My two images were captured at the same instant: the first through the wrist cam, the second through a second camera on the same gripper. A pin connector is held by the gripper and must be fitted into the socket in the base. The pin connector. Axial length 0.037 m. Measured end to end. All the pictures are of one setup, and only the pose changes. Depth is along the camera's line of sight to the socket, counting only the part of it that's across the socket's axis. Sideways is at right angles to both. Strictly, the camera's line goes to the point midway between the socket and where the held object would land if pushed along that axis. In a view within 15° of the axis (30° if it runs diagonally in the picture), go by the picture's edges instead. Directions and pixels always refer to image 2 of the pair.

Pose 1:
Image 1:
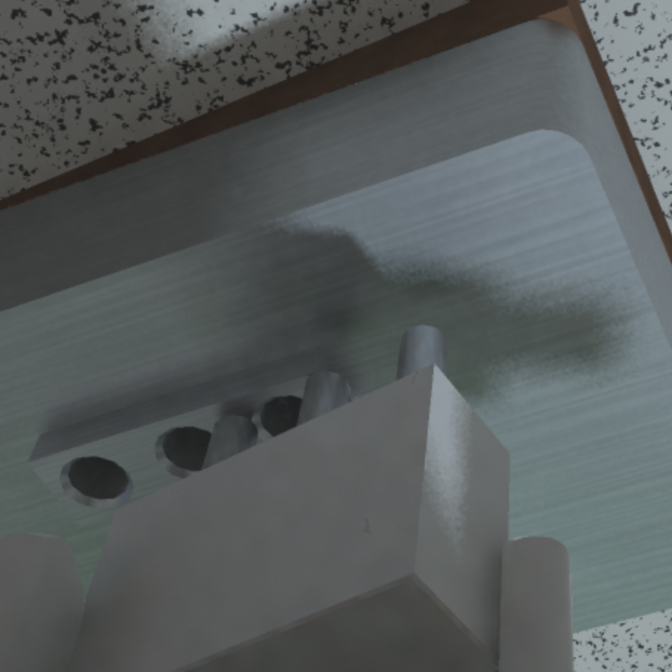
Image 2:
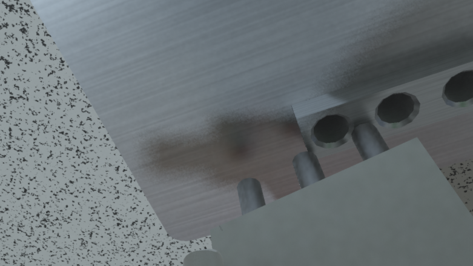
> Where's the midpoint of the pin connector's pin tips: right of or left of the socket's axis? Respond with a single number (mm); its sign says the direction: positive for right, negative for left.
-18.9

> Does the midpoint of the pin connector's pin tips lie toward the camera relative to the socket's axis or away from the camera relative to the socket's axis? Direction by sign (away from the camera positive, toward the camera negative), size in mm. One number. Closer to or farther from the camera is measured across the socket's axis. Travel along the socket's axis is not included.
+1.5

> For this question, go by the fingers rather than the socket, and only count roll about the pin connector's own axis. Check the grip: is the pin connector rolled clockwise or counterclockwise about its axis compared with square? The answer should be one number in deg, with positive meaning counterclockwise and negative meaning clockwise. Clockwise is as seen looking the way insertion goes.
+31
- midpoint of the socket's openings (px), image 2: [397, 110]

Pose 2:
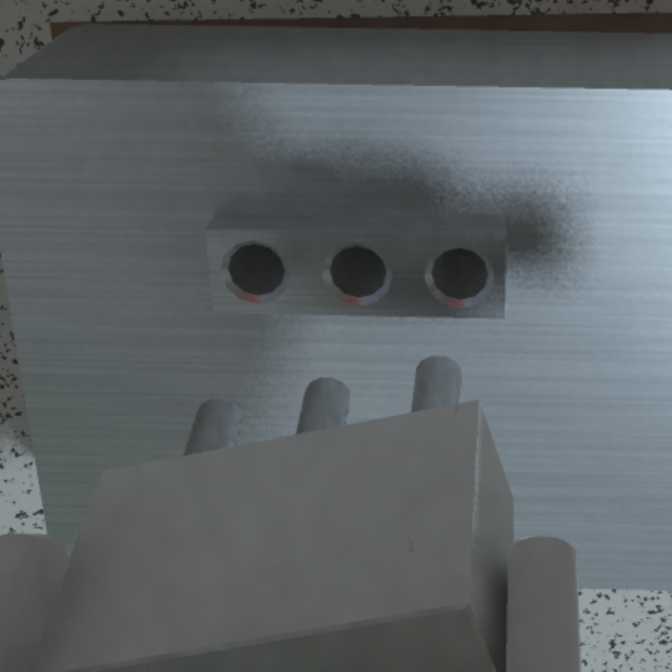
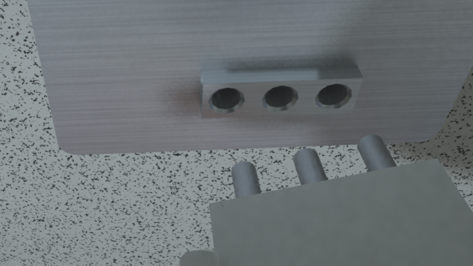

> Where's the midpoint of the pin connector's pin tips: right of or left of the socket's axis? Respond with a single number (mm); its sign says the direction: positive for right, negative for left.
+1.6

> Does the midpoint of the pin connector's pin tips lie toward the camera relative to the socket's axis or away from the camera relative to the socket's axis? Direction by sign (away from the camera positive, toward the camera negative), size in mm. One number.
-3.9

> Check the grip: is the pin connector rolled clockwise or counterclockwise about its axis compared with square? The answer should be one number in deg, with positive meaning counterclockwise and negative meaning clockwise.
+14
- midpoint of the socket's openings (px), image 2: [280, 99]
